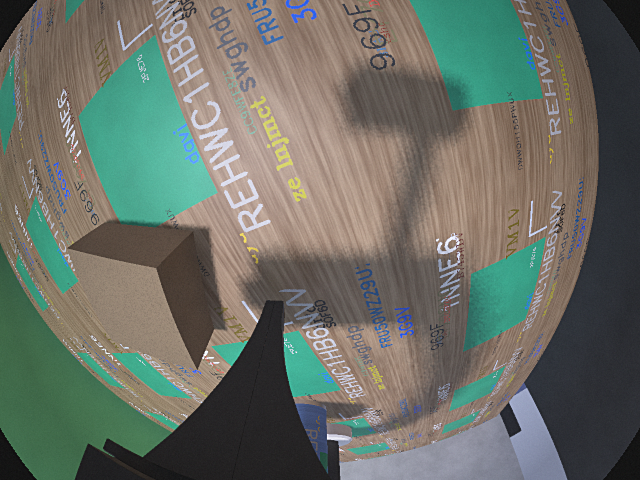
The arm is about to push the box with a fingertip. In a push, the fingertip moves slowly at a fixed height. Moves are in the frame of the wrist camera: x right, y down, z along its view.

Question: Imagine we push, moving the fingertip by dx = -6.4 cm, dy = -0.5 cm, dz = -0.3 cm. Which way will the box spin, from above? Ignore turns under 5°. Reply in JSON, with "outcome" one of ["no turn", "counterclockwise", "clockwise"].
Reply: {"outcome": "no turn"}

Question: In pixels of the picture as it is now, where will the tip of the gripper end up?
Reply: (180, 293)

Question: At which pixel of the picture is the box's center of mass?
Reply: (141, 295)

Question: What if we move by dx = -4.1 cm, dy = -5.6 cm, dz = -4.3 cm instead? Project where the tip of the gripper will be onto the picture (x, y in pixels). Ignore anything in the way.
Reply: (169, 199)

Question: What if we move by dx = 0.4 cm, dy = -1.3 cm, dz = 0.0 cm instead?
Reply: (282, 284)
